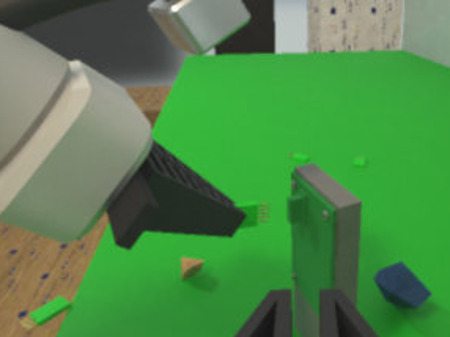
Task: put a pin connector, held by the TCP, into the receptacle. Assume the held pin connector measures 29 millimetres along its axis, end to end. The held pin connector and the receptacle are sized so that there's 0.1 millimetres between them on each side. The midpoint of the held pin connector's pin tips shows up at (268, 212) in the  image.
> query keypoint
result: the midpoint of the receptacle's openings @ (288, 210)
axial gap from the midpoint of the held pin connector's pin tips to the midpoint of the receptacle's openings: 9.9 mm
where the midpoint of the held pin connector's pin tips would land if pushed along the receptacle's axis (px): (284, 208)
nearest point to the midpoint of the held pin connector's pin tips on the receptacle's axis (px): (272, 215)
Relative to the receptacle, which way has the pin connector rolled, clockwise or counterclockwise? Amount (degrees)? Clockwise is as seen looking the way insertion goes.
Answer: Unclear from this view: somewhere between 13° clockwise and 25° counterclockwise. A closer look or another angle would help.
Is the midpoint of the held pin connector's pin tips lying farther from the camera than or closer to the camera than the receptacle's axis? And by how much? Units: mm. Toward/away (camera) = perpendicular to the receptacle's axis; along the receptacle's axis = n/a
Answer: Hard to tell from this view: somewhere between 0.0 mm and 11.0 mm farther. I'd look again from closer, or from another side.
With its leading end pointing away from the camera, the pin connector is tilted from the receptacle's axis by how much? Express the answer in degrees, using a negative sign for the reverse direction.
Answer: -2
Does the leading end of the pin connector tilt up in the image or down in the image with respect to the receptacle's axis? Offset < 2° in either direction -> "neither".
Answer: down
